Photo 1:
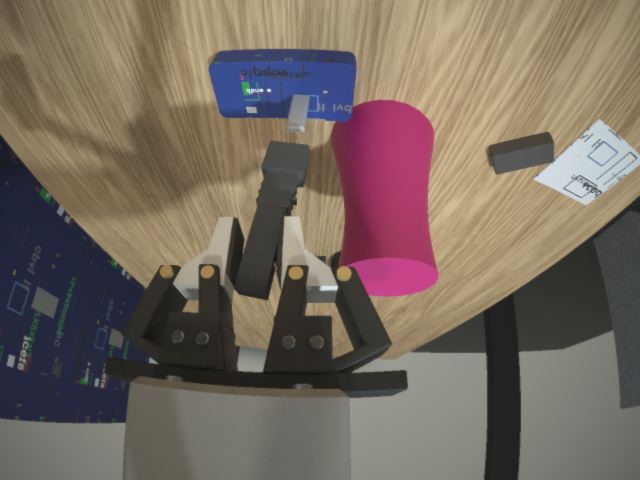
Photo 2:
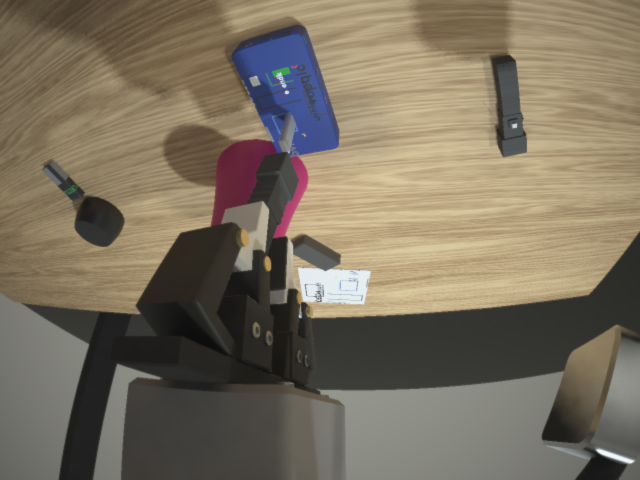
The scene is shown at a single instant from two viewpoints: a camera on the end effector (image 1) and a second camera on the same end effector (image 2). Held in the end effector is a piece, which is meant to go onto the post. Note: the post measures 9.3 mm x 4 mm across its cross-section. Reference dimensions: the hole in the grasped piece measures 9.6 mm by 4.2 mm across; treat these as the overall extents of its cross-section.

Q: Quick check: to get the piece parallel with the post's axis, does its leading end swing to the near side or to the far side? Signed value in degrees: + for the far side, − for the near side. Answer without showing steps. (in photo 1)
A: 4.8
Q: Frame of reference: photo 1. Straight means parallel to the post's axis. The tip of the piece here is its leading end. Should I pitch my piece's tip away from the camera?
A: Yes.
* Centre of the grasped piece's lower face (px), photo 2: [281, 168]
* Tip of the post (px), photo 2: [283, 148]
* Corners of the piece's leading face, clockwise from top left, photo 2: [263, 155], [287, 151], [299, 180], [276, 183]
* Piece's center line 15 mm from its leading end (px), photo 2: [273, 188]
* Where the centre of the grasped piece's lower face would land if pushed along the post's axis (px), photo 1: [294, 128]
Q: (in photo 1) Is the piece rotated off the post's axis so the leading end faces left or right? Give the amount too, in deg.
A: 4.8° right
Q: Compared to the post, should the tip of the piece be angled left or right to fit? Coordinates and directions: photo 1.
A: Left.
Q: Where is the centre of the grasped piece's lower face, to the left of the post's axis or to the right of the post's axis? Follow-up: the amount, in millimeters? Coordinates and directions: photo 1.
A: 0.3 mm left
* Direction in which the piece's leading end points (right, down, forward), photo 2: [0.18, -0.76, 0.62]
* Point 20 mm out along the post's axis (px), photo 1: [289, 161]
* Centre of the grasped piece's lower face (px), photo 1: [290, 151]
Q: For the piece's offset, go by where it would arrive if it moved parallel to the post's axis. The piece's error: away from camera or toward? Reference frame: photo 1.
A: Toward the camera.
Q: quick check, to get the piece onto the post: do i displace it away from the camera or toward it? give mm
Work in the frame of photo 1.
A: away from the camera, 1.4 mm
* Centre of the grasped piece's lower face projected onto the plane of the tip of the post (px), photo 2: [286, 147]
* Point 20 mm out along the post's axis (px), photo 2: [277, 175]
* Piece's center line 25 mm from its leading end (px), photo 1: [276, 197]
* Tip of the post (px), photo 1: [294, 130]
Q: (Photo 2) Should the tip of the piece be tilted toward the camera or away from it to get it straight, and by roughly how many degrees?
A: Toward the camera, 2.9°
